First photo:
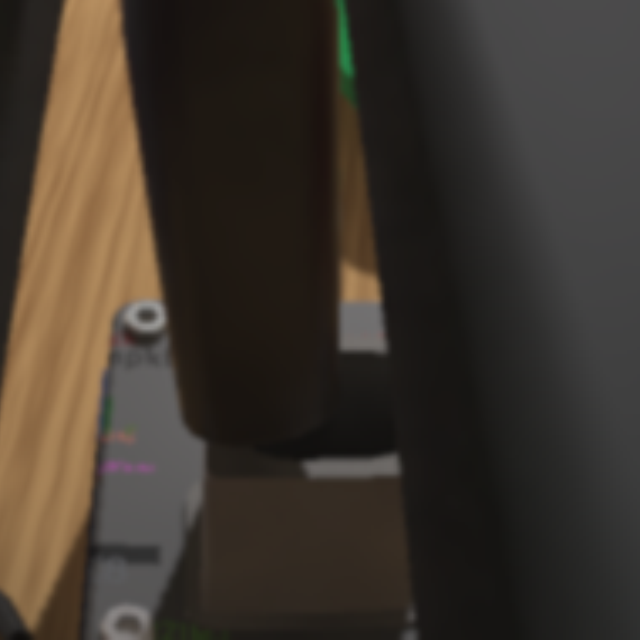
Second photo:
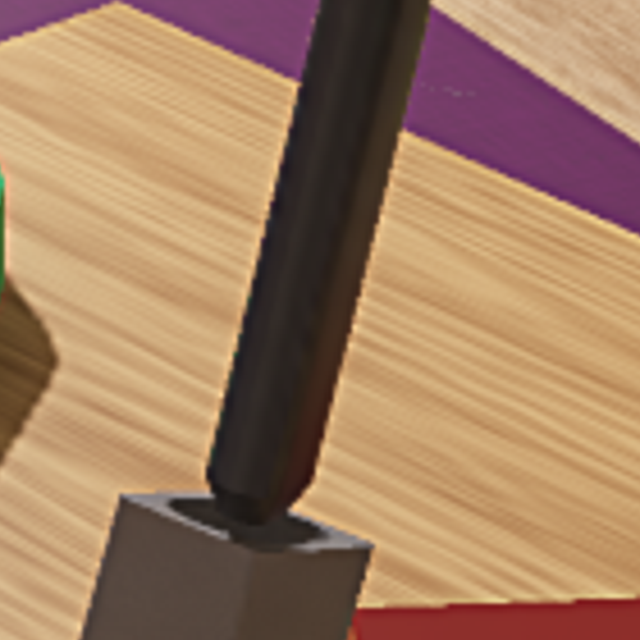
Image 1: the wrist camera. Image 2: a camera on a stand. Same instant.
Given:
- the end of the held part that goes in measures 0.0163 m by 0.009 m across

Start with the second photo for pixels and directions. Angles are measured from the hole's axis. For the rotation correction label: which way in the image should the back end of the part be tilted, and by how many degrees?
Right, 2°
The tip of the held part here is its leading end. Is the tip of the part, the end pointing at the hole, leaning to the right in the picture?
Yes
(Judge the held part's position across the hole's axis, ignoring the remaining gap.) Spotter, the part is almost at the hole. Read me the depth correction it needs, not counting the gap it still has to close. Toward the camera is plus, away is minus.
-9 mm
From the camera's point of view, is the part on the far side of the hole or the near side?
The near side
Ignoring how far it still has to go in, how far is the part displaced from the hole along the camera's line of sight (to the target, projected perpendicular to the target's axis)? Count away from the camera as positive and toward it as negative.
-9 mm
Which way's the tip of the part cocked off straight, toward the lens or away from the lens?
Away
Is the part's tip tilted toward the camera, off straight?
No.
